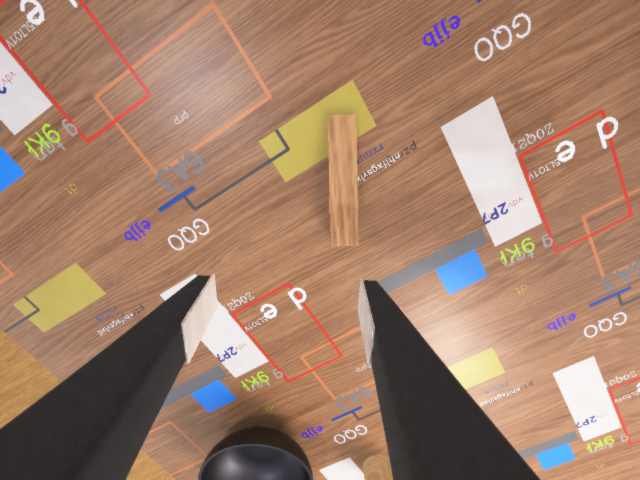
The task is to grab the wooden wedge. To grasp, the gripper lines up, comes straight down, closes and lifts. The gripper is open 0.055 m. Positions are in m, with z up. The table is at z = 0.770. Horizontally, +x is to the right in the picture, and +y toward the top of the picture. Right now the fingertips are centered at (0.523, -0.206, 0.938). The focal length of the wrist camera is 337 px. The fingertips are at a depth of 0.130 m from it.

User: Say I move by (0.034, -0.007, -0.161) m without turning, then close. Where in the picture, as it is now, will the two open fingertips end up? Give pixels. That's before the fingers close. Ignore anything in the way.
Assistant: (312, 199) and (378, 201)

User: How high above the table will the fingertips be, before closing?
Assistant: 0.008 m

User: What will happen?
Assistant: It's held firmly, and lifts cleanly.

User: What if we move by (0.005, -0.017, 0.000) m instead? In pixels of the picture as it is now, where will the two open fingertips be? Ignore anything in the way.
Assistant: (232, 326) and (368, 329)

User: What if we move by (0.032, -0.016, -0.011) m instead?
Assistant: (301, 309) and (428, 313)

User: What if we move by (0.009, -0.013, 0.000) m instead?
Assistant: (242, 318) and (379, 322)

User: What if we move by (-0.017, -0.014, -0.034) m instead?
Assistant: (204, 279) and (316, 282)

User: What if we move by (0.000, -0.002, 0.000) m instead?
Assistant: (216, 295) and (358, 299)

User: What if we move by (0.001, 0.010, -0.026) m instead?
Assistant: (232, 241) and (355, 245)

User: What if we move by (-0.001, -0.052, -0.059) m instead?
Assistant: (251, 315) and (342, 318)

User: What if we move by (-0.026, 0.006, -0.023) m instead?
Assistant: (169, 252) and (294, 255)
